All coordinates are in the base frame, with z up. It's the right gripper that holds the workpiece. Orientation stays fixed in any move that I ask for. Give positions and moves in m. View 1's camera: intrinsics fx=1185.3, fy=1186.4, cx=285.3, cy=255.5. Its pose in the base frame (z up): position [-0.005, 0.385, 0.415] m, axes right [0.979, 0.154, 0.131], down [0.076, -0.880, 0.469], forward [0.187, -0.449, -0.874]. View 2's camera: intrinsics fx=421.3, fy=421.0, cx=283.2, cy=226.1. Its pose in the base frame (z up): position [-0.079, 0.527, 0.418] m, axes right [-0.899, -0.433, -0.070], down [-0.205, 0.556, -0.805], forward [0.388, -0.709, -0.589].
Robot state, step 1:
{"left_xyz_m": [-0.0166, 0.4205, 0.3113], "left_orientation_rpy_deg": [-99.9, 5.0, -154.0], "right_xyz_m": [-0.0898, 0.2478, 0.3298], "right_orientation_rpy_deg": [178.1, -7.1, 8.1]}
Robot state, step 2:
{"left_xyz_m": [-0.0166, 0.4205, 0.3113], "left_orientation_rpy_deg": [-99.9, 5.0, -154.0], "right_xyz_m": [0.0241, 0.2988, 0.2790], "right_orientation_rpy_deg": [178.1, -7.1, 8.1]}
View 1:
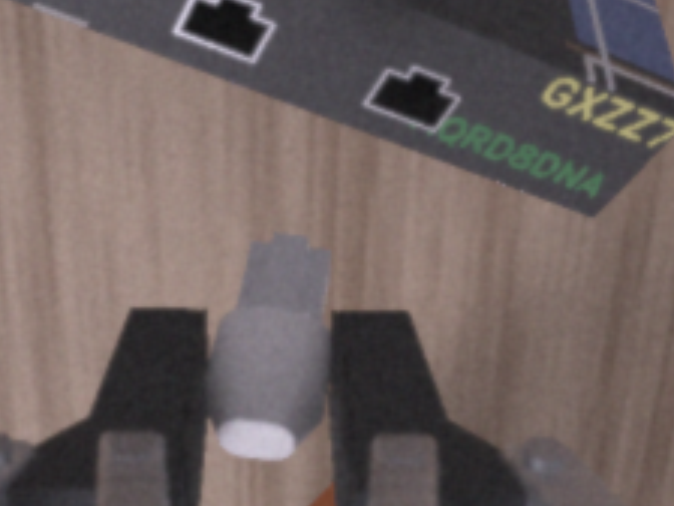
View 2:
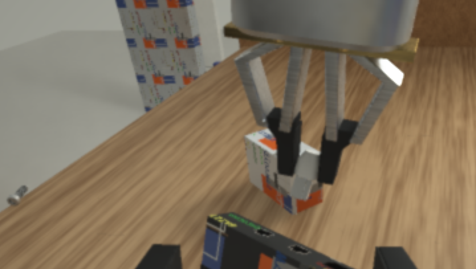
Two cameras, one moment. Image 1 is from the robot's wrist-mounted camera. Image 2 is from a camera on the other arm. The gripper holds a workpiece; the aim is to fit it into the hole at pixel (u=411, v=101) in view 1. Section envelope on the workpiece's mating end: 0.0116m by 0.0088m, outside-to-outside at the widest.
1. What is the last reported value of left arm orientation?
[-99.9, 5.0, -154.0]
